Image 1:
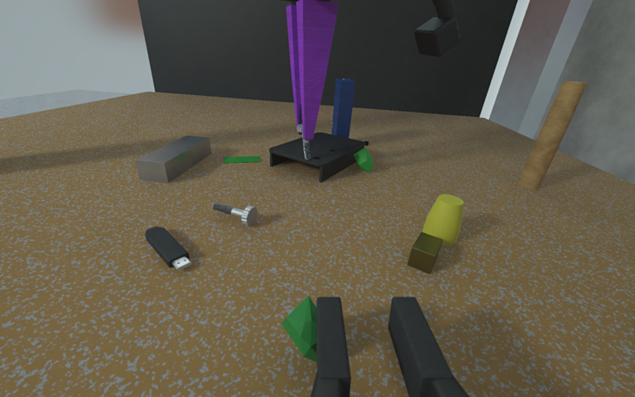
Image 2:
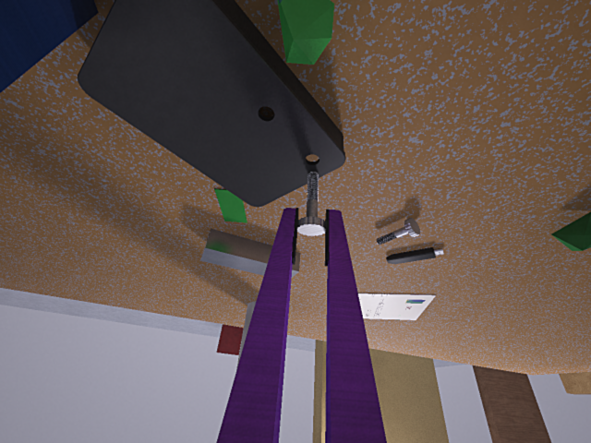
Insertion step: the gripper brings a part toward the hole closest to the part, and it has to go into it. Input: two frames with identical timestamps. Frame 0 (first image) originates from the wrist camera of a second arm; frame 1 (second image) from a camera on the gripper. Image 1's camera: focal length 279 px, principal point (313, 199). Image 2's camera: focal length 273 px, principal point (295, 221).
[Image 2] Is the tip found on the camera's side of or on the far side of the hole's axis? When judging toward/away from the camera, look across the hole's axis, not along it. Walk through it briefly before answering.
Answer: Image 2: tip at (313, 174), hole at (312, 160)
Image 1: tip at (307, 158), hole at (316, 158)
Let g be the gap along the axis, d the offset away from image 2's camera, and s the offset to the right in image 2
s ≈ 0.9 mm
In image 2 it looks 7.7 mm out along the axis: 0.68 g + 0.73 d = 7.7
In image 1 it looks -0.8 mm out along the axis: 0.94 g - 0.11 d - 0.31 s = -0.8
Solving: g = 0.6 mm, d = 10.0 mm
=> Far side
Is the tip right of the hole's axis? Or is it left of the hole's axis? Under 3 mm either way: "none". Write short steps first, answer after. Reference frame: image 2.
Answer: Tip at (313, 174), hole at (312, 160)
Gap along the axis ≈ 0.6 mm
Pushed straight in, it lands at (313, 173)
Its miss has a component of 1.7 px right
Scale that way ≈ 1.9 px/mm
Offset = 1.7 / 1.9 = 0.9 mm
=> none
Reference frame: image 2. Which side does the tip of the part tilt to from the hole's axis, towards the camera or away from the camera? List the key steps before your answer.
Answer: If it were straight, the part would be seen about 46° from end-on
It's seen about 55° from end-on
Its tail end leans 55 - 46 = 9° away from the camera, so its tip points towards the camera
=> Towards
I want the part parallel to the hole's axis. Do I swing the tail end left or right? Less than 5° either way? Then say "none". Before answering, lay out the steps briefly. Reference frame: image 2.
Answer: Tip at (313, 174)
30 mm back along its center line: (311, 225)
If it were straight, that would be at (311, 220)
The difference has a component of 0.7 px right
At about 2.05 px/mm, that's 0.7 / 2.05 = 0.3 mm
Its tail end leans asin(0.3 / 30) = 1° that way, so its tip points left
=> none
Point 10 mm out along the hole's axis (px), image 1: (317, 148)
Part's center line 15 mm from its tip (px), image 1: (306, 143)
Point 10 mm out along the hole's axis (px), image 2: (311, 174)
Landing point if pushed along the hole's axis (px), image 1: (307, 158)
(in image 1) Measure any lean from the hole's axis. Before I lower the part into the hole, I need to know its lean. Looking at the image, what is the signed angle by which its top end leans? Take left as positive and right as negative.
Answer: 9°
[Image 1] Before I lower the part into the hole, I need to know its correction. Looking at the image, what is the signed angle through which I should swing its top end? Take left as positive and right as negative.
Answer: -9°
